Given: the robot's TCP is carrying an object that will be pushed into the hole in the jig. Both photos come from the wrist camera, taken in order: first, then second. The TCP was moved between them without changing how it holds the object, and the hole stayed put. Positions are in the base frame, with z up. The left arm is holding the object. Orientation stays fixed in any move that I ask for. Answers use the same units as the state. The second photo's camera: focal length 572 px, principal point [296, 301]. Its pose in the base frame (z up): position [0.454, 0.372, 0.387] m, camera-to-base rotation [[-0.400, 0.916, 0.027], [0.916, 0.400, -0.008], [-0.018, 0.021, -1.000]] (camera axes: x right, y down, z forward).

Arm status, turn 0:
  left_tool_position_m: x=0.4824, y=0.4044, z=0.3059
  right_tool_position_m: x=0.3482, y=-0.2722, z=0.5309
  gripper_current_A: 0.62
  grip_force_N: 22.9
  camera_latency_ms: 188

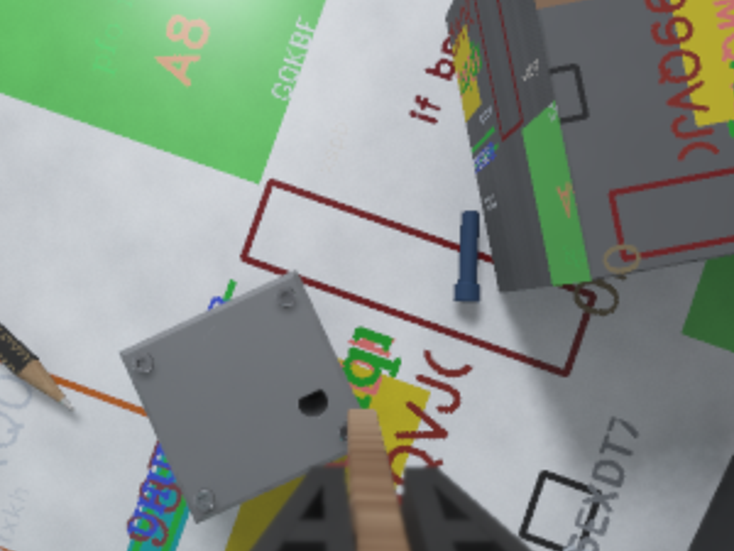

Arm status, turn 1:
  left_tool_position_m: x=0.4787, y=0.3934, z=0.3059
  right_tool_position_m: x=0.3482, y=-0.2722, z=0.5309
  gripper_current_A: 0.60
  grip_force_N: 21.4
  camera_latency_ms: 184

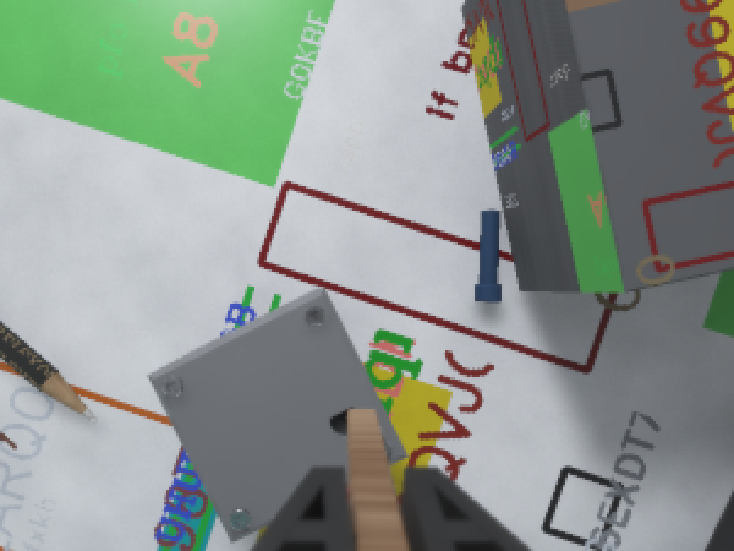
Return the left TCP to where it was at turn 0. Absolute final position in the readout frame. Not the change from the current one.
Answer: x=0.4824, y=0.4044, z=0.3059

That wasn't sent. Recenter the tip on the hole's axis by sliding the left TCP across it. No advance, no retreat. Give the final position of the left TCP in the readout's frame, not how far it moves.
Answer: x=0.4827, y=0.3913, z=0.3059
